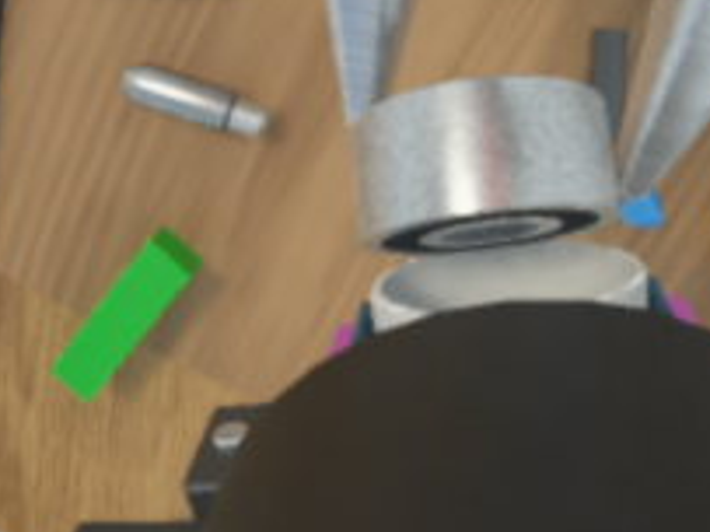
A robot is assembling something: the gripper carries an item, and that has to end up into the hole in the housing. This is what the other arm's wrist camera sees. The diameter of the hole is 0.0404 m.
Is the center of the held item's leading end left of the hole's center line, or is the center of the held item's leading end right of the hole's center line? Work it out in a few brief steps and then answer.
Leading end at (490, 233), hole at (507, 272)
Gap along the axis ≈ 7.3 mm
Pushed straight in, it lands at (494, 279)
Its miss has a component of 13.3 px left
Scale that way ≈ 6.46 px/mm
Offset = 13.3 / 6.46 = 2.1 mm
=> left
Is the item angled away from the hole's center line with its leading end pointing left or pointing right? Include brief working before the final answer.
Leading end at (490, 233)
10 mm back along its center line: (482, 168)
If it were straight, that would be at (485, 167)
The difference has a component of 2.8 px left
At about 6.66 px/mm, that's 2.8 / 6.66 = 0.4 mm
Its tail end leans asin(0.4 / 10) = 2° that way, so its leading end points right
=> right
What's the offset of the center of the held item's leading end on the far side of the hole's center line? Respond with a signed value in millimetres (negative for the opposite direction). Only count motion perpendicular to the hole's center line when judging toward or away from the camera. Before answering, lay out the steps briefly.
Leading end at (490, 233), hole at (507, 272)
Gap along the axis ≈ 7.3 mm
Pushed straight in, it lands at (494, 279)
Its miss has a component of 5.7 px toward the camera
Scale that way ≈ 1.7 px/mm
Offset = 5.7 / 1.7 = 3.4 mm
=> -3.4
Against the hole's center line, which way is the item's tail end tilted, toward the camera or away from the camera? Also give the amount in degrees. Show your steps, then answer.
If it were straight, the item would be seen about 78° from end-on
It's seen about 99° from end-on
Its tail end leans 99 - 78 = 21° away from the camera, so its leading end points toward the camera
=> 21° away
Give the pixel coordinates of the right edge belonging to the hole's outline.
(634, 262)
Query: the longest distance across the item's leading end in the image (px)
262
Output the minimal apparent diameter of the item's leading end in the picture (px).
42
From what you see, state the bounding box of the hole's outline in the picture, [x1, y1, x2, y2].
[379, 242, 636, 313]
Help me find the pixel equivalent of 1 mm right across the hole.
6.4
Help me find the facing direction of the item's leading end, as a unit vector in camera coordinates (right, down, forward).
[0.13, 0.99, -0.04]
